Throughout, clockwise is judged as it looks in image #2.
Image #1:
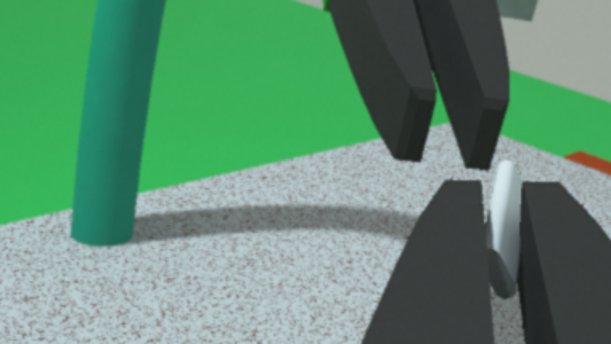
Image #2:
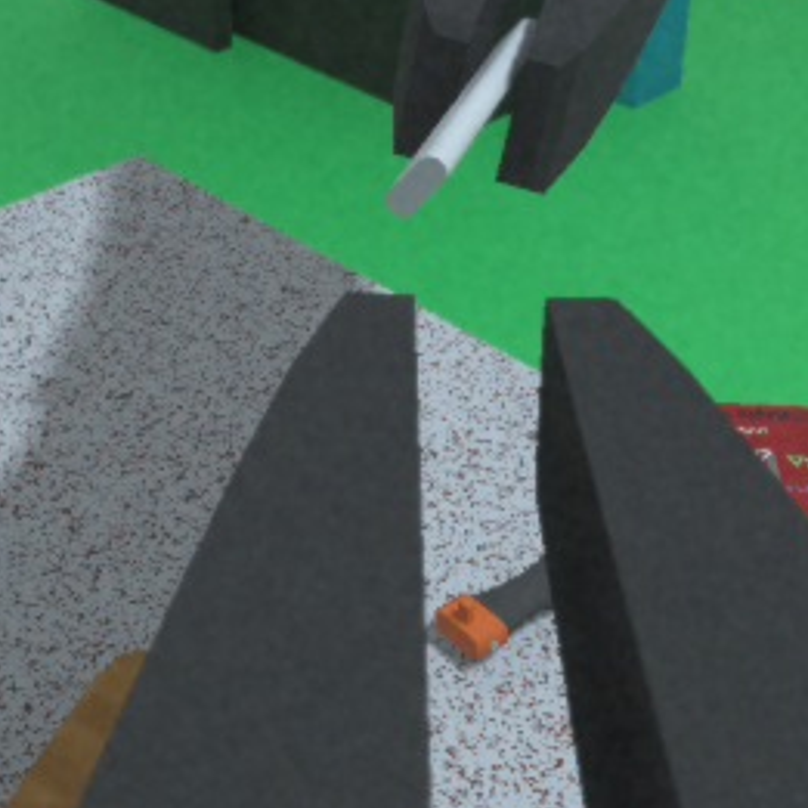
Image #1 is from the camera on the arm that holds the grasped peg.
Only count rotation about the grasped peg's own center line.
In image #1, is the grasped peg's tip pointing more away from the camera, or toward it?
away
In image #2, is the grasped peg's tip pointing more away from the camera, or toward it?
toward
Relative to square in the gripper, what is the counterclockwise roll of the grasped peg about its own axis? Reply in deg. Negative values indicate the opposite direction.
-28
